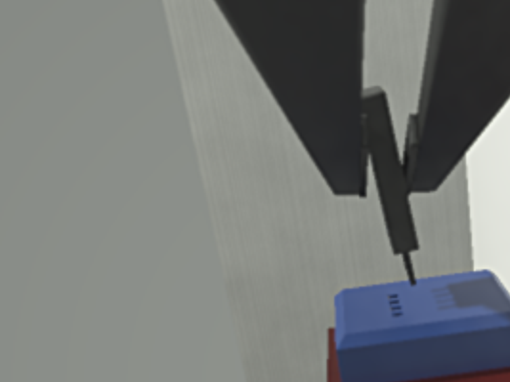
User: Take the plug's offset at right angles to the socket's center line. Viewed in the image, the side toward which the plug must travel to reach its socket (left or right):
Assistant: Left
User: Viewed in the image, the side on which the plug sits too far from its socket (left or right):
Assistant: Right
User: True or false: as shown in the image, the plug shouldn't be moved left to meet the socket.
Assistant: False
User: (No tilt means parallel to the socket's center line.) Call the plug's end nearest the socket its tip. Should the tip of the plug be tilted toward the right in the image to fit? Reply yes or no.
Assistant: no
